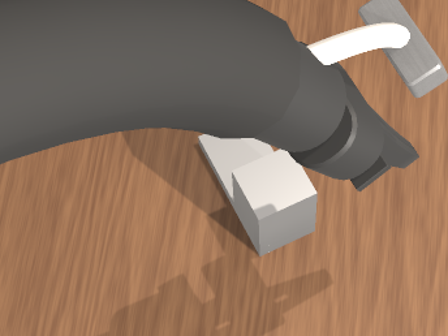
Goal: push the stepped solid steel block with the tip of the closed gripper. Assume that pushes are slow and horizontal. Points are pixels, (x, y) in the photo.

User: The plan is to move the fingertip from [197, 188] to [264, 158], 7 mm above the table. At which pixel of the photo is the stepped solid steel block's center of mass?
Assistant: [267, 192]

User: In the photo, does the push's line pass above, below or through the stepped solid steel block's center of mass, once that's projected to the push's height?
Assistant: Above it

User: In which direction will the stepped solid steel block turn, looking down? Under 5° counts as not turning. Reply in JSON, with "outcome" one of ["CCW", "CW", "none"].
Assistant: {"outcome": "CW"}
